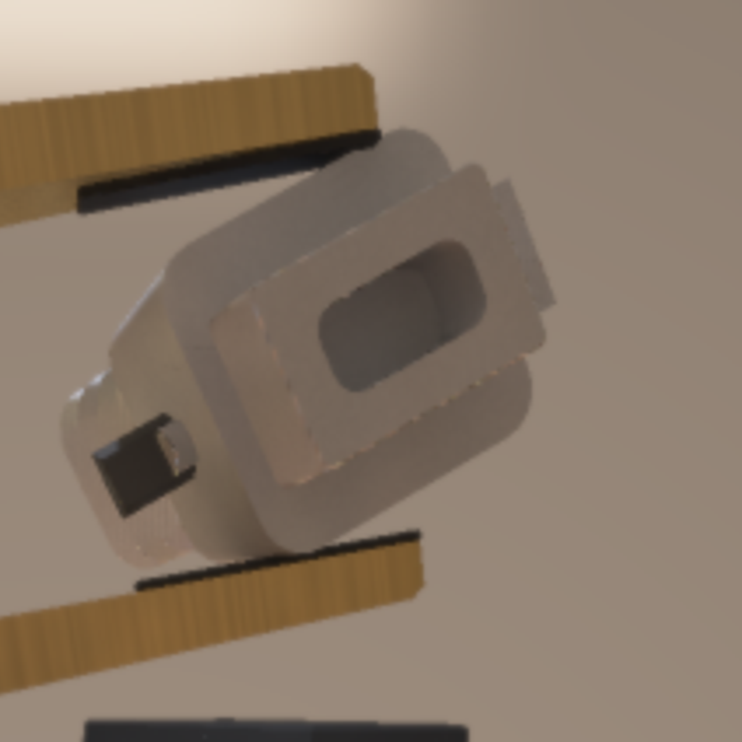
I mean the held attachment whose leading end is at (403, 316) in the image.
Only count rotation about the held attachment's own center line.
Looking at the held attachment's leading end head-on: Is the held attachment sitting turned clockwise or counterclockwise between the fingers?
counterclockwise
